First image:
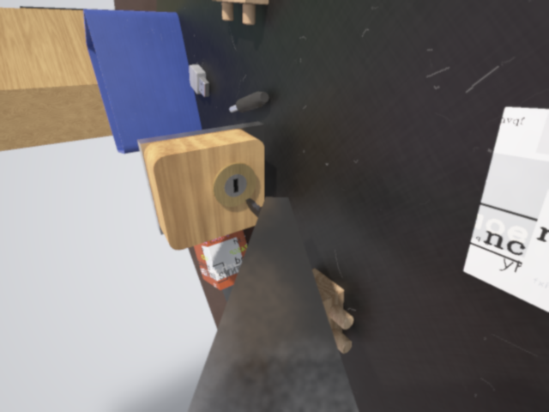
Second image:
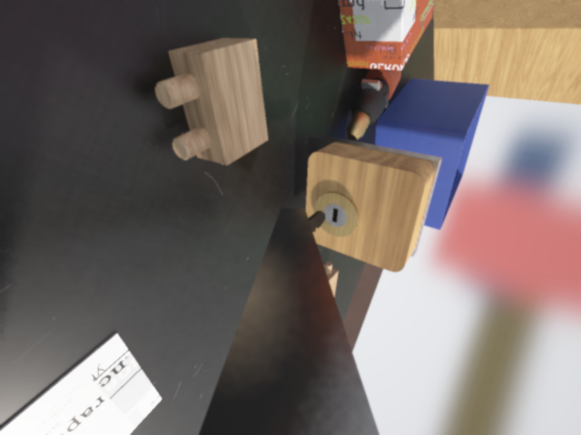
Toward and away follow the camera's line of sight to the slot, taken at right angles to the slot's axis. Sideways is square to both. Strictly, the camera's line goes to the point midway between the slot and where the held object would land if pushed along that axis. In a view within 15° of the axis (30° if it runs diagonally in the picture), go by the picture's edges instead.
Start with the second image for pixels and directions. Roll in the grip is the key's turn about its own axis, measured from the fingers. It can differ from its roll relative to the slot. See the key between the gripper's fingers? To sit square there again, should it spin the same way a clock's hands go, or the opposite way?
It should spin the same way as a clock's hands, by 13°.
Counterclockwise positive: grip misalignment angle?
+13°
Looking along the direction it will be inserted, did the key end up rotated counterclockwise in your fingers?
Yes
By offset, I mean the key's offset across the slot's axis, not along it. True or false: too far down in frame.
False
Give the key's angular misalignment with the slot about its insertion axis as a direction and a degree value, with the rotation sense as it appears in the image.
anticlockwise 13 deg
